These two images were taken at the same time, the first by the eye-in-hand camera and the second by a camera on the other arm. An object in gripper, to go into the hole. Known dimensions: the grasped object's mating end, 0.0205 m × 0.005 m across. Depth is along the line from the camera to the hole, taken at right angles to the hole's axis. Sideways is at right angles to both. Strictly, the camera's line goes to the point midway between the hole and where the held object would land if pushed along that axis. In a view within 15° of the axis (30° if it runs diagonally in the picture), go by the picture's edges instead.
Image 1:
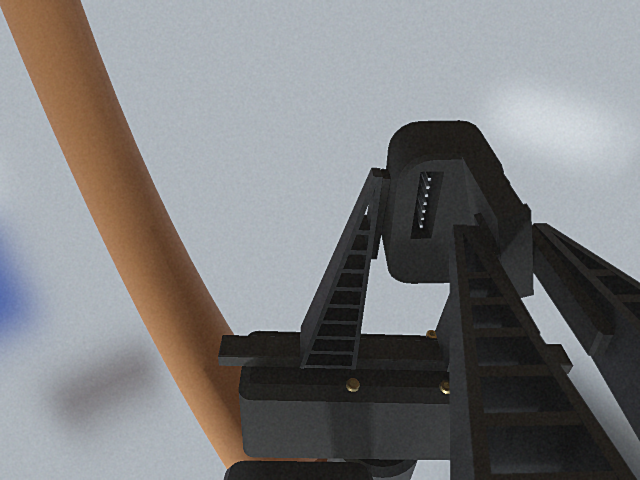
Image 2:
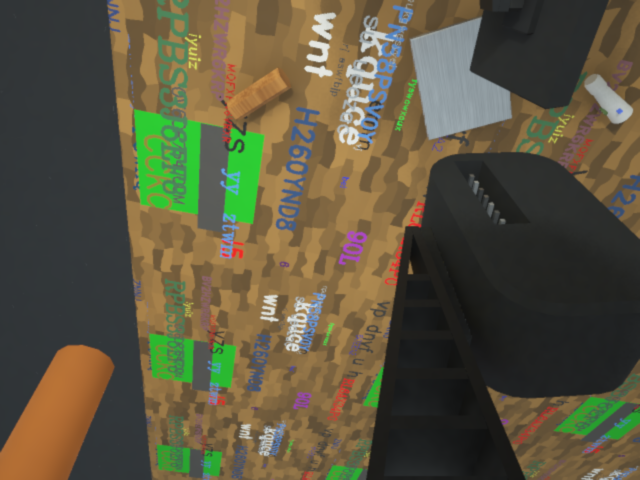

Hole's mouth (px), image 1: (426, 207)
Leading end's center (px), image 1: (478, 191)
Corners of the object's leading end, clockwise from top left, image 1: (461, 155), (486, 148), (493, 222), (472, 228)
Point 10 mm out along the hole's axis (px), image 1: (434, 231)
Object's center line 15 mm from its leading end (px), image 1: (503, 235)
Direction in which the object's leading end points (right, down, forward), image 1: [-0.05, -0.65, 0.76]
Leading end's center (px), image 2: (514, 87)
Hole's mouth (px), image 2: (488, 188)
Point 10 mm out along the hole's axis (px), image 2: (502, 135)
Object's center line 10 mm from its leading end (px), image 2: (532, 29)
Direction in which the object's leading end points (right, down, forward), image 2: [-0.04, 0.79, 0.61]
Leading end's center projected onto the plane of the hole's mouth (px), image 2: (497, 153)
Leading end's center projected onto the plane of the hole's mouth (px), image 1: (463, 160)
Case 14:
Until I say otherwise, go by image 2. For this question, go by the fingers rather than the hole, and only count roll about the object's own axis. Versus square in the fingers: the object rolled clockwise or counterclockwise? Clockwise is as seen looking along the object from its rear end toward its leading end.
Counterclockwise
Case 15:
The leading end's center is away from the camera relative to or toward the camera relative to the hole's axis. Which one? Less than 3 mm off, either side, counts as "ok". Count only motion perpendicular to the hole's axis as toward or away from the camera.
Away
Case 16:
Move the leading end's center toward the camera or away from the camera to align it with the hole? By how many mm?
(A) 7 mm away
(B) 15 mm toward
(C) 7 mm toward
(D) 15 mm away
B
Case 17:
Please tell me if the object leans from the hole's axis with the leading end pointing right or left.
Left
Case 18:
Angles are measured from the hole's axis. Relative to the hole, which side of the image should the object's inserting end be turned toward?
Right
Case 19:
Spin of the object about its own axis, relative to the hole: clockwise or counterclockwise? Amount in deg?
18° counterclockwise
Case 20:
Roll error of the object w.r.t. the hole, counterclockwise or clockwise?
Counterclockwise
